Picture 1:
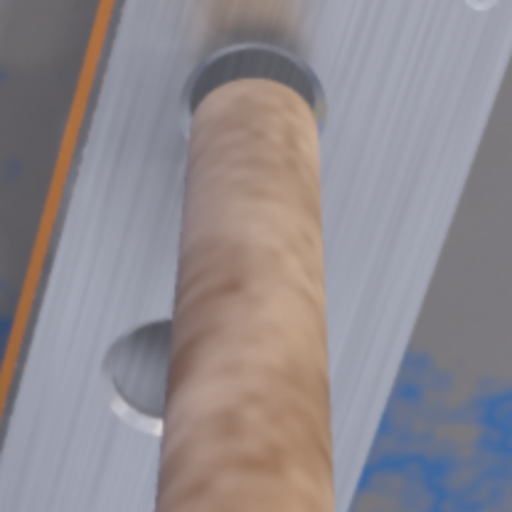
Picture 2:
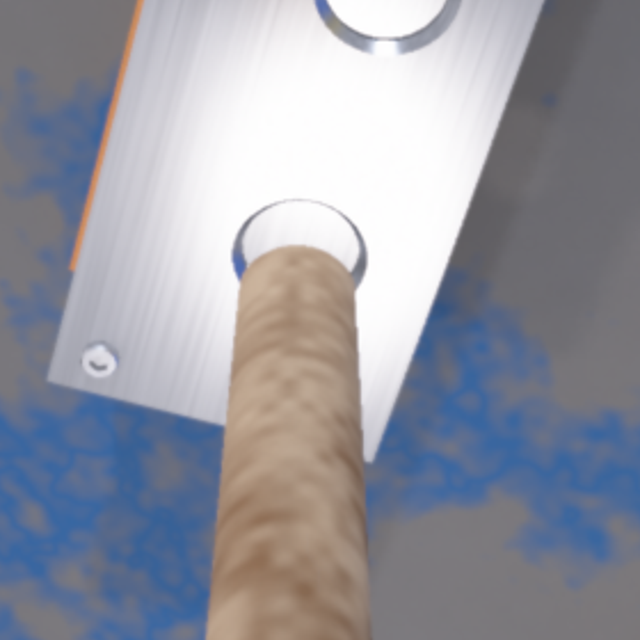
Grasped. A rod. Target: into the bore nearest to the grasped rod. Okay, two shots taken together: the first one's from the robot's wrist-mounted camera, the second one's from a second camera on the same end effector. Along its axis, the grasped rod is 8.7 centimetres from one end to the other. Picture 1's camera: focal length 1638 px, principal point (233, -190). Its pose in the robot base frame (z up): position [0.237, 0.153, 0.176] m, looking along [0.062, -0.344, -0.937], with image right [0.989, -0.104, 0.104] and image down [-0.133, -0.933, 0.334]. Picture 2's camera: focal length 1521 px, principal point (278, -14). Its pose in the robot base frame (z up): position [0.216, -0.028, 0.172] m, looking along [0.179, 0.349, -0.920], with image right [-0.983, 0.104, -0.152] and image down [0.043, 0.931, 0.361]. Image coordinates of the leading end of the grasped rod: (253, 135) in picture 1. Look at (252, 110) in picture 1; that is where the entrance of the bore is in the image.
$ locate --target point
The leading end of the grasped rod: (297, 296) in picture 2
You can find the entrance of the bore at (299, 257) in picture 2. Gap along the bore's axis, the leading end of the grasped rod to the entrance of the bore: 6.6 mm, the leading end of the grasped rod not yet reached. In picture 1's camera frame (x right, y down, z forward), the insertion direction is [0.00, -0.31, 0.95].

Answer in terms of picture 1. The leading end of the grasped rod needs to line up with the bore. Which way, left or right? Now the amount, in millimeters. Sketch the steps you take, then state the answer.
Tip at (253, 135), bore at (252, 110)
Gap along the axis ≈ 6.6 mm
Pushed straight in, it lands at (252, 104)
Its miss has a component of 0.5 px right
Scale that way ≈ 9.34 px/mm
Offset = 0.5 / 9.34 = 0.1 mm
=> 0.1 mm left
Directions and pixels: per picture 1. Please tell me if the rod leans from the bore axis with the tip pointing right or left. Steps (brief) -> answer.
Tip at (253, 135)
50 mm back along its center line: (245, 494)
If it were straight, that would be at (264, 471)
The difference has a component of 19.8 px left
At about 13.45 px/mm, that's 19.8 / 13.45 = 1.5 mm
Its tail end leans asin(1.5 / 50) = 2° that way, so its tip points right
=> right
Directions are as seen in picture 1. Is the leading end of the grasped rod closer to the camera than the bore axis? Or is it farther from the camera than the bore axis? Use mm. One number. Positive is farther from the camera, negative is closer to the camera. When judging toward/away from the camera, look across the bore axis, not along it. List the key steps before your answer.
Picture 1: tip at (253, 135), bore at (252, 110)
Picture 2: tip at (297, 296), bore at (299, 257)
Let g be the gap along the axis, d the offset away from picture 1's camera, and s the offset to the right in picture 1
s ≈ 0.0 mm
In picture 1 it looks 2.5 mm out along the axis: 0.48 g + 0.88 d = 2.5
In picture 2 it looks 4.2 mm out along the axis: 0.55 g - 0.83 d + 0.07 s = 4.2
Solving: g = 6.5 mm, d = -0.7 mm
=> -0.7
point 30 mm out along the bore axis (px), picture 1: (257, 272)
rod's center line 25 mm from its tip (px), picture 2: (293, 437)
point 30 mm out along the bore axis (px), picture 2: (287, 429)
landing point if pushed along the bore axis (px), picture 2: (299, 263)
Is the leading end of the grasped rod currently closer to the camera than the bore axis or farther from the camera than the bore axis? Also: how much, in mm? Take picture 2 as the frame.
0.8 mm farther
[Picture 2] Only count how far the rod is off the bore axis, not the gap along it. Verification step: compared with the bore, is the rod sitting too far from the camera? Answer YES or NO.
YES
